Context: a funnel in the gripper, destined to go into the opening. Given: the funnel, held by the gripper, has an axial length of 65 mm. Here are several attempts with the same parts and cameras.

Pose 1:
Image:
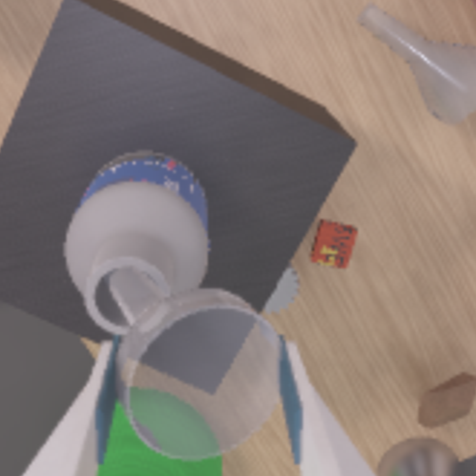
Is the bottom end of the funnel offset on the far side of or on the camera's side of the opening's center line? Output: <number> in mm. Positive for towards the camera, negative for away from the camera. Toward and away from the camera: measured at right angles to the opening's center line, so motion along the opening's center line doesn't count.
6.3

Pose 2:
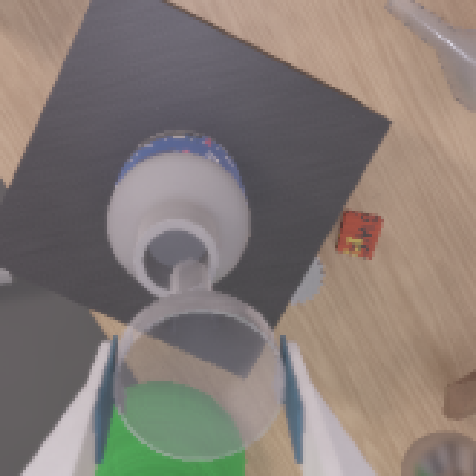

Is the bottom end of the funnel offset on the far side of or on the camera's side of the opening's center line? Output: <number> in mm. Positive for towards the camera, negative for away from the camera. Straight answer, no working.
-3.5

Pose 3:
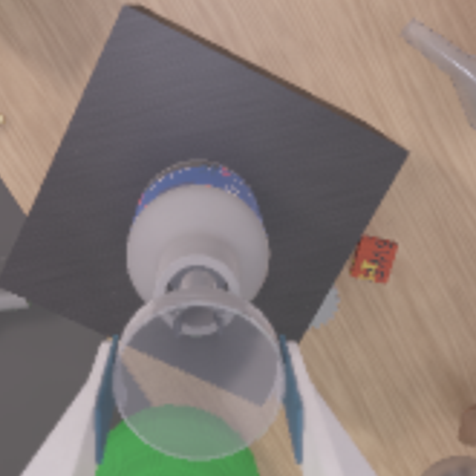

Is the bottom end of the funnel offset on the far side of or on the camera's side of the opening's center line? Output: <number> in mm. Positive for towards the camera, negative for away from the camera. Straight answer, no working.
3.2

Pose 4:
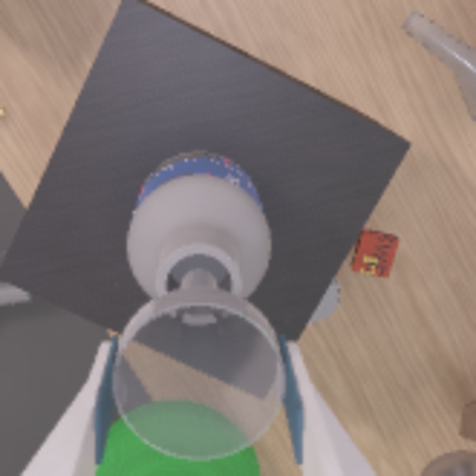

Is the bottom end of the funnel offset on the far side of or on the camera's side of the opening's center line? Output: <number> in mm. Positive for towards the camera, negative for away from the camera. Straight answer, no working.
0.0
